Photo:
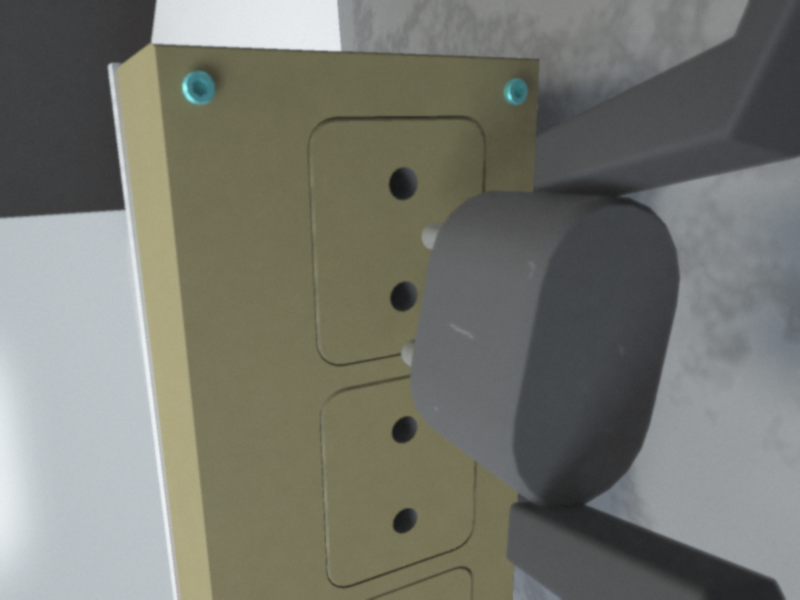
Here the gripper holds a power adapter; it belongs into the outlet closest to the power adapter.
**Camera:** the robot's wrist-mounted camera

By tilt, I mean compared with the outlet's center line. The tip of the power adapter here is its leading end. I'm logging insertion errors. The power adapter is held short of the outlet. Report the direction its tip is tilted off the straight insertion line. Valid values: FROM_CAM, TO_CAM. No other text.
FROM_CAM

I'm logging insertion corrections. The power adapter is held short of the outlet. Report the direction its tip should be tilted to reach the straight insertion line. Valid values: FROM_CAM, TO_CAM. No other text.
TO_CAM

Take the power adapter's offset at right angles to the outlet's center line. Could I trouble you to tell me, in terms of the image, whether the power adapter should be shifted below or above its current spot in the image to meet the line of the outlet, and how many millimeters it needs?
Above, 6.8 mm

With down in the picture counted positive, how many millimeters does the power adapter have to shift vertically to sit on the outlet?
-6.8 mm

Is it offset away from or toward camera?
Away

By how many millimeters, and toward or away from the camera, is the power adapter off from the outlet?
3.0 mm away from the camera.

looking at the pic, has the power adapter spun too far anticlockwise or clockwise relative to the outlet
clockwise

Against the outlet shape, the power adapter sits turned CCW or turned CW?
CW

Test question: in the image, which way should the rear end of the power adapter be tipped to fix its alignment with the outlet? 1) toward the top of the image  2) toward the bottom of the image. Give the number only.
2

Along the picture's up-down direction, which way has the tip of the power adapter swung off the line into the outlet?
Downward

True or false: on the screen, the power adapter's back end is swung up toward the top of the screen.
True
